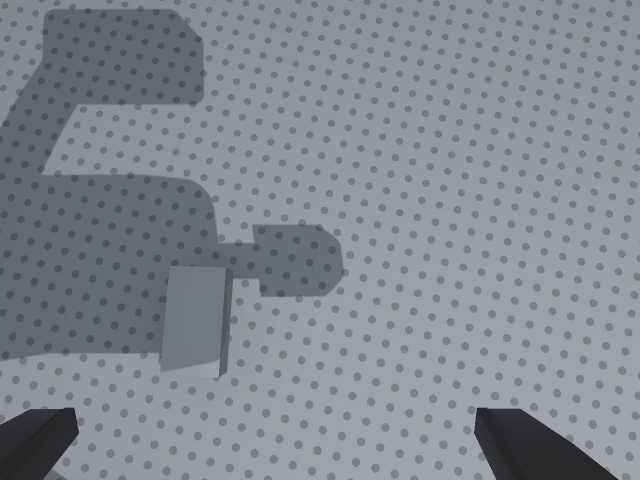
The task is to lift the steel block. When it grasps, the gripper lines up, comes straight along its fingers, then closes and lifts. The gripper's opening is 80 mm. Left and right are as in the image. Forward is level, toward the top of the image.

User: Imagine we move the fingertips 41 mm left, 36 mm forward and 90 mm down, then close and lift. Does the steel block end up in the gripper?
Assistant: Yes

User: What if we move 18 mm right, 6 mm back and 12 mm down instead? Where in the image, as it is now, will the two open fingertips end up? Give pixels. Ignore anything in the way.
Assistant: [184, 433] and [539, 433]

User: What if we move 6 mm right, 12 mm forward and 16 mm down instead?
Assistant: [144, 353] and [473, 352]

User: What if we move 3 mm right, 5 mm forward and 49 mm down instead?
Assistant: [177, 364] and [429, 364]

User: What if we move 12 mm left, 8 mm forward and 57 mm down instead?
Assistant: [140, 353] and [377, 352]
